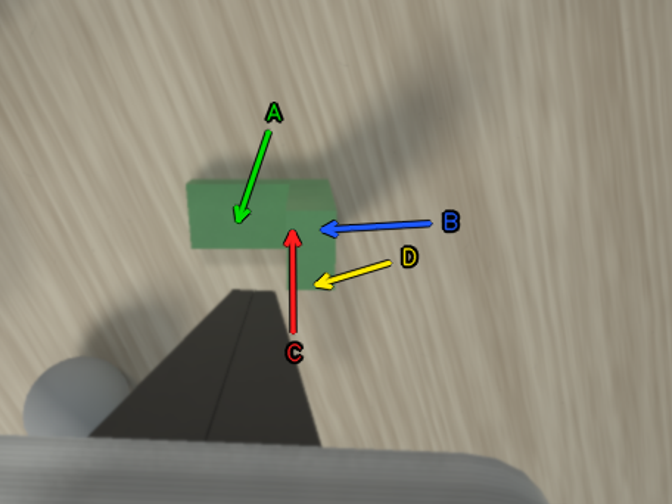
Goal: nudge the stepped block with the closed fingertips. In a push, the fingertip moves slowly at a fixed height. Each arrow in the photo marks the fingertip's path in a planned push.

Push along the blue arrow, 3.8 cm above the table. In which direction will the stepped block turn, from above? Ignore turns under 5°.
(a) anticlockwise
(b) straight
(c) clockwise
b
